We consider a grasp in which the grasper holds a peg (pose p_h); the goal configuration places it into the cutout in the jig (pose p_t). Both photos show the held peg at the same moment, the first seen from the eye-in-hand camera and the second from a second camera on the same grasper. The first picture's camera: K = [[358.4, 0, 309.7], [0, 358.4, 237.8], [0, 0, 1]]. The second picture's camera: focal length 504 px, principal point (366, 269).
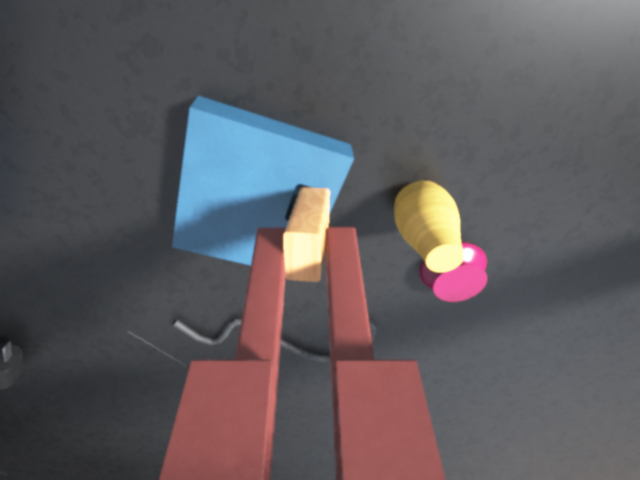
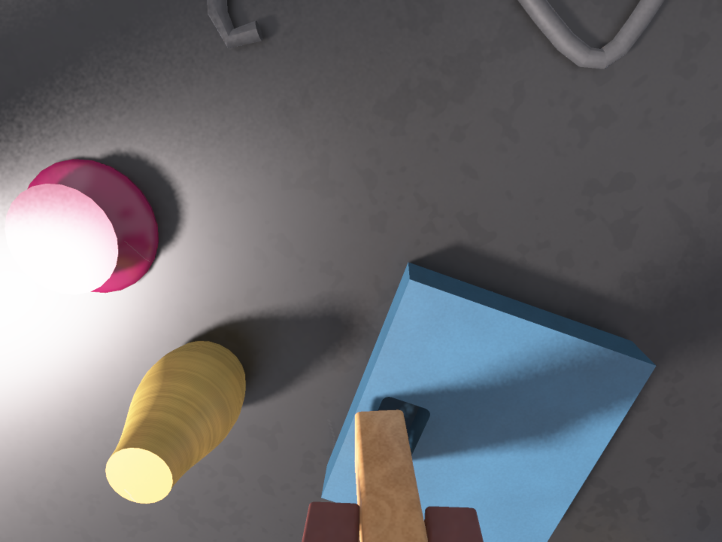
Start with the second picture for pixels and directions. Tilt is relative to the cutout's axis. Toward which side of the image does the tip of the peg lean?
Left
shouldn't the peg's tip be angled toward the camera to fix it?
no
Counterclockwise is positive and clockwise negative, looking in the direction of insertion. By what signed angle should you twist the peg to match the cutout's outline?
-19°
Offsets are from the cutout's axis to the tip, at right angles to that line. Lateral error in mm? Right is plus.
-5 mm
